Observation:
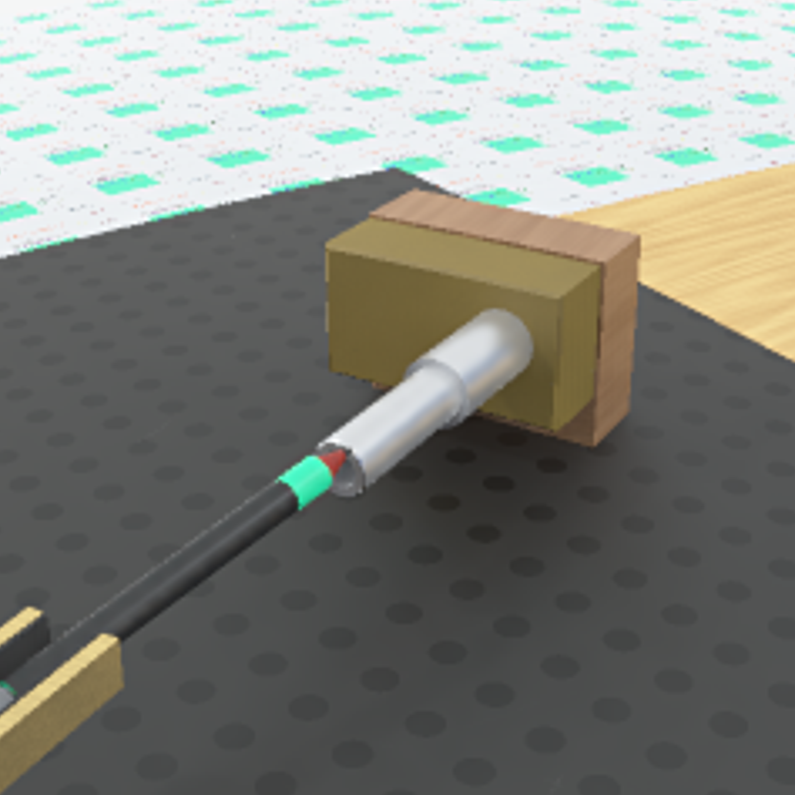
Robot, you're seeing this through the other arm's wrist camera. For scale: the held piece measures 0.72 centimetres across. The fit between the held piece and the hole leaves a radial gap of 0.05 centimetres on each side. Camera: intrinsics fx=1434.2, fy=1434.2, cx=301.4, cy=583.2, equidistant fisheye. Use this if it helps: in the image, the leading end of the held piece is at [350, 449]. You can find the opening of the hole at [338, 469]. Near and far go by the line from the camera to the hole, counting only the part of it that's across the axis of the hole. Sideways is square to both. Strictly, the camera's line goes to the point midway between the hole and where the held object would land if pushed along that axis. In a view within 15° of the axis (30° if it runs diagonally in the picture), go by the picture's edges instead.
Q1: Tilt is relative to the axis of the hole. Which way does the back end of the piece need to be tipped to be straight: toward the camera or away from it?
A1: The back end needs to be tipped toward the camera.

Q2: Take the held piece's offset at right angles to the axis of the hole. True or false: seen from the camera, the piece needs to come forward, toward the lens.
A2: False

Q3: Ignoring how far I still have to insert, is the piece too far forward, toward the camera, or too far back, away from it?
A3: It's too far forward.

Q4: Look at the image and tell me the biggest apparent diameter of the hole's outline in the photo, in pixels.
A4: 41 px

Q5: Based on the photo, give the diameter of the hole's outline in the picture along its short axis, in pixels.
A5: 29 px

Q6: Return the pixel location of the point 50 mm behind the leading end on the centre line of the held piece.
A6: [171, 580]

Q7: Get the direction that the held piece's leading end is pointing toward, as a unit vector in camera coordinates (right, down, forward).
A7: [0.66, -0.52, 0.53]

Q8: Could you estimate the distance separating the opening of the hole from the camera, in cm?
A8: 29.2 cm

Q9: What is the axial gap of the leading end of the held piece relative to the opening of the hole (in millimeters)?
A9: 1 mm

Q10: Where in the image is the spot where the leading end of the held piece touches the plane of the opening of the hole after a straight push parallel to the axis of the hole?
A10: [353, 447]

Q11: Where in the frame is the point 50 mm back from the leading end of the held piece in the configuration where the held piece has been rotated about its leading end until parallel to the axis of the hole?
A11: [197, 568]

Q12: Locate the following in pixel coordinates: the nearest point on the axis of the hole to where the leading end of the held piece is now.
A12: [335, 471]
